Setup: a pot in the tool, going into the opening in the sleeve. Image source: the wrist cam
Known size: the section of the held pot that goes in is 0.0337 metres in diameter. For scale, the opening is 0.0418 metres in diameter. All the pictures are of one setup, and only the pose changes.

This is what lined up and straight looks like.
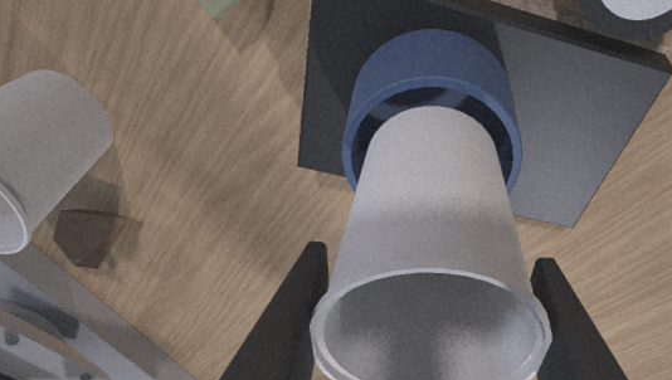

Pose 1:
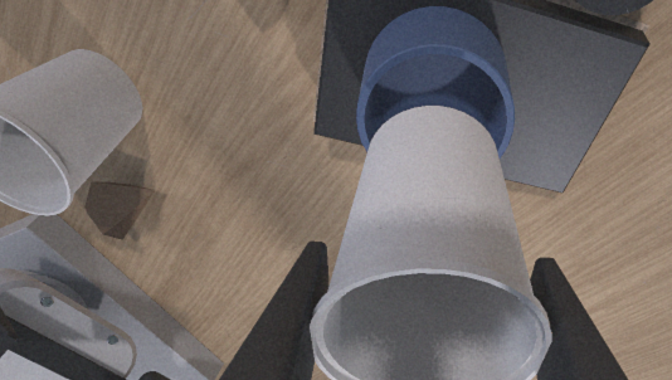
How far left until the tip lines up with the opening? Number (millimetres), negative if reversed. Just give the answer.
-0.7

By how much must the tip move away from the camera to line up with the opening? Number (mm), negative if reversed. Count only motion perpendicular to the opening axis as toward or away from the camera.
3.7

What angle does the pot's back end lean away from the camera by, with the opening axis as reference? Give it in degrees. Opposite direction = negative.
0
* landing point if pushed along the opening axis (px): (433, 113)

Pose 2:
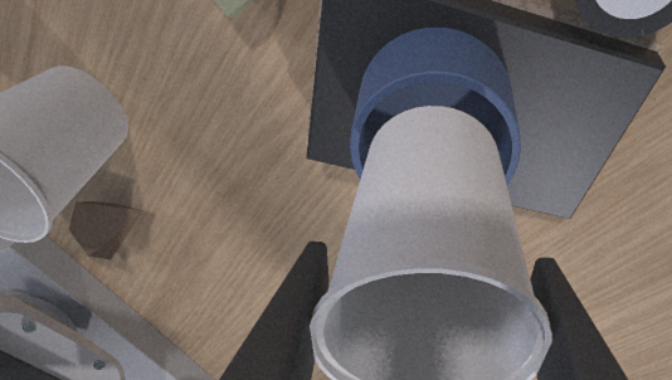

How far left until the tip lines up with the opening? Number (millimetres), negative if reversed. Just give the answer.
-0.4

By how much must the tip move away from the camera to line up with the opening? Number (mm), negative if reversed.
3.1

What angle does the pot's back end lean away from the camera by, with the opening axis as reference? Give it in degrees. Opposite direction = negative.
0
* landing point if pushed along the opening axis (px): (433, 145)

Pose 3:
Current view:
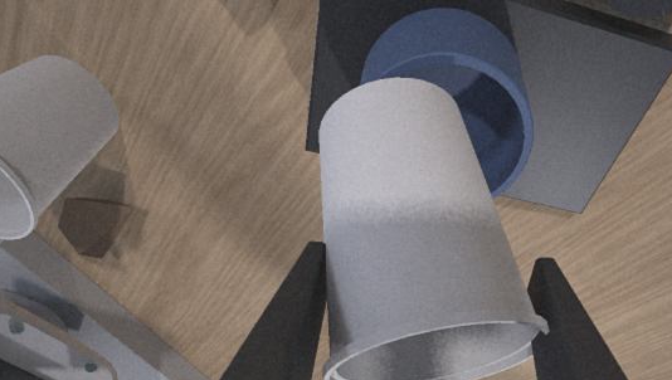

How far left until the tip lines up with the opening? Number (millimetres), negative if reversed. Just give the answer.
-12.8

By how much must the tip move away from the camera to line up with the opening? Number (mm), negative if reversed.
6.8

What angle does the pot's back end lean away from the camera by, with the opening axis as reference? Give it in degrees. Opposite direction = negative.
18
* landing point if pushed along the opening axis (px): (392, 117)

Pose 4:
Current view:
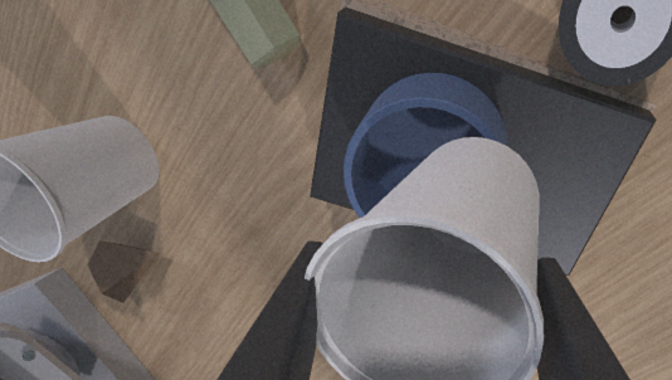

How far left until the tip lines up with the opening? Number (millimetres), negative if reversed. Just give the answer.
14.4

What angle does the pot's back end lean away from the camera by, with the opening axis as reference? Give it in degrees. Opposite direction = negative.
0
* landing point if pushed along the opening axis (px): (476, 188)

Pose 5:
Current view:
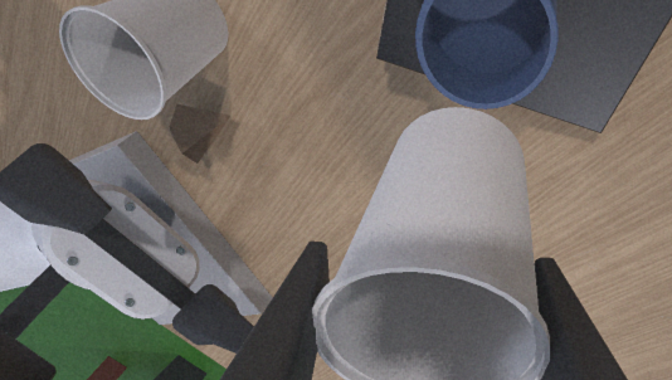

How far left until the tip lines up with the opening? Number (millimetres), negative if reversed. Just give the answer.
-1.9

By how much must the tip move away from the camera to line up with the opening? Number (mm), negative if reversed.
-4.5

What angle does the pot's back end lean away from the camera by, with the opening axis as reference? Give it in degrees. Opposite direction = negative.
0
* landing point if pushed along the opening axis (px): (477, 56)

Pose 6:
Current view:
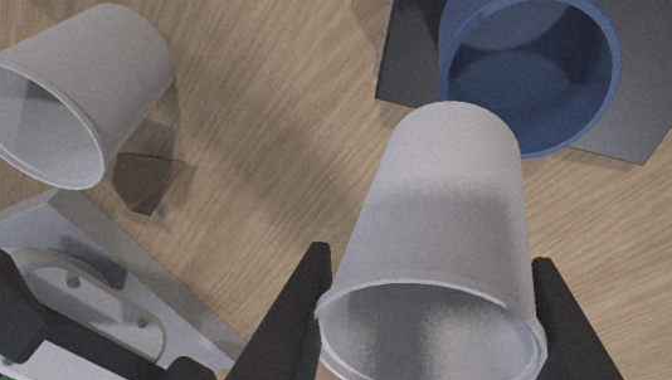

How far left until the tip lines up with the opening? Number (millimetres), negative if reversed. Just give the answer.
-20.7

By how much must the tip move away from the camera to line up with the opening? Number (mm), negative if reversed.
-7.0
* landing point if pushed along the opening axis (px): (452, 122)

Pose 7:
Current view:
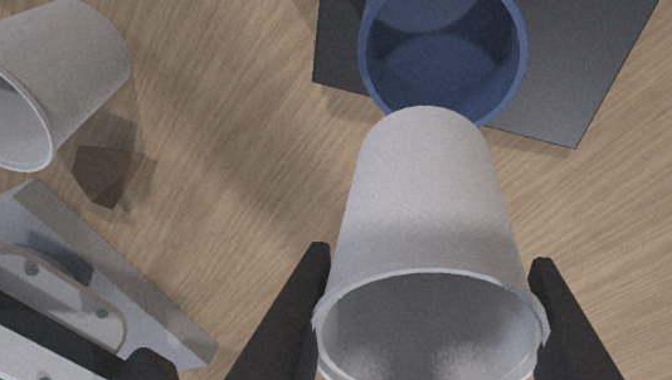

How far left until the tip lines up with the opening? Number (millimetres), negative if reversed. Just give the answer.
-4.5

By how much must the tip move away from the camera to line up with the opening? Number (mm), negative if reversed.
-13.8

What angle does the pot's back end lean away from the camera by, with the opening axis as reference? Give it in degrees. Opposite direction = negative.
0
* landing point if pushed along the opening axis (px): (426, 107)
